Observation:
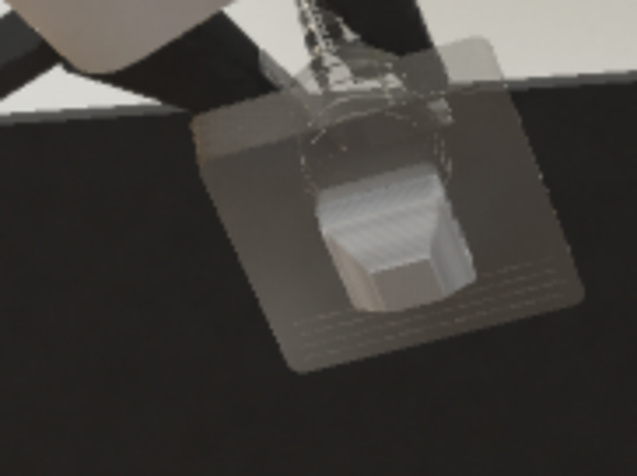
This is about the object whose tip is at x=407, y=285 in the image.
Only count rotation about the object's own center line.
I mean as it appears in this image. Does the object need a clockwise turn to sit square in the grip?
no

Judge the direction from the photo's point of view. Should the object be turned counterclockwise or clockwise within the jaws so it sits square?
counterclockwise

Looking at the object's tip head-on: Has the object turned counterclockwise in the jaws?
no
